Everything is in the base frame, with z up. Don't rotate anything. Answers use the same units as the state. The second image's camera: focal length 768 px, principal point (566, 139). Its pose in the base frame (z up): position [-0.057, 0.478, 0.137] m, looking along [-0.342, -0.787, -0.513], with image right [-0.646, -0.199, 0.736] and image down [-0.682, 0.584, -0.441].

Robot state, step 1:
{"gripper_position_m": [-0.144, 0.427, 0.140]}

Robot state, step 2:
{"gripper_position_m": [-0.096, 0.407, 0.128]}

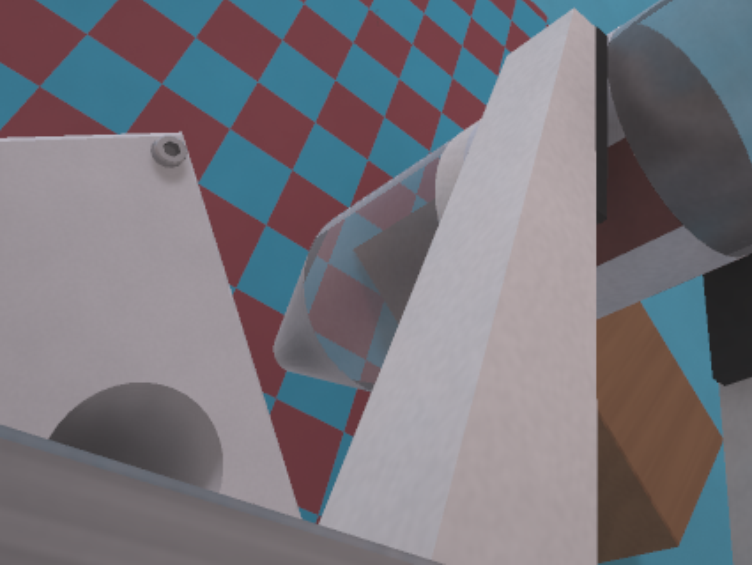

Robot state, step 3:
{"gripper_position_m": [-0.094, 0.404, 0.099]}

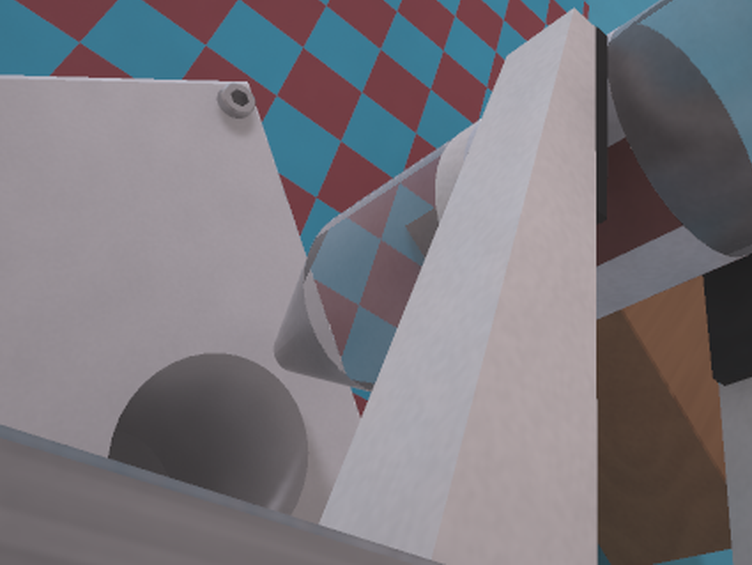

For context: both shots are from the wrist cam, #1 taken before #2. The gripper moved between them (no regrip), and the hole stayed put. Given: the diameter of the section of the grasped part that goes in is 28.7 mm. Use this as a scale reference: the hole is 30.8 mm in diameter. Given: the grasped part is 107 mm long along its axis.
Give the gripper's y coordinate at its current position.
0.404 m
